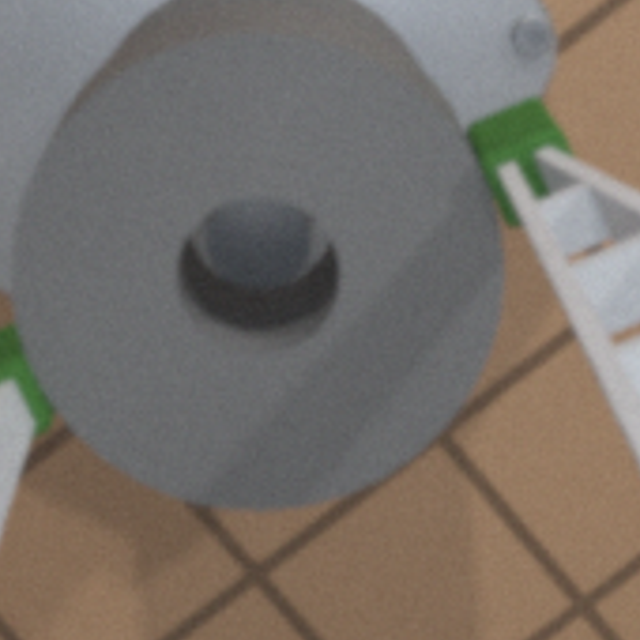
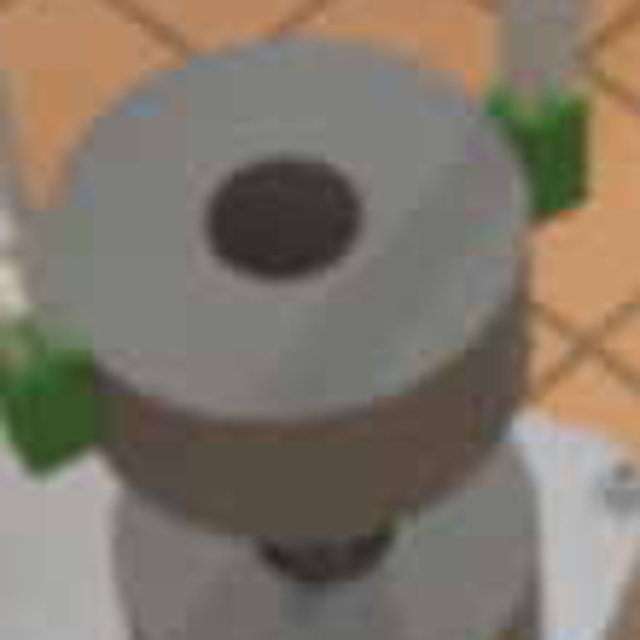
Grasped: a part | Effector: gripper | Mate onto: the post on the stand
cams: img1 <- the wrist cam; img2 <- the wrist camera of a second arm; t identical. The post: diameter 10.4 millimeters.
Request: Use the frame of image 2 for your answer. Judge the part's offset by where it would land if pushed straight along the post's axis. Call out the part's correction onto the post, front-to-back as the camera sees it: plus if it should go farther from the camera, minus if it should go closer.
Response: -3.3 mm

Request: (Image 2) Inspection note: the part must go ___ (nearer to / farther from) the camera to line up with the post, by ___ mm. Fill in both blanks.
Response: Nearer to, 3.3 mm
